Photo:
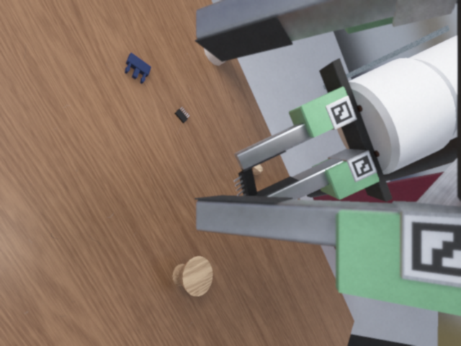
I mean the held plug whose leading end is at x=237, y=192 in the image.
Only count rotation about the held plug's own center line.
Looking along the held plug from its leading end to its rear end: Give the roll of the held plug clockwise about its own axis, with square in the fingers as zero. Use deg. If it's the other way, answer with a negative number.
+14
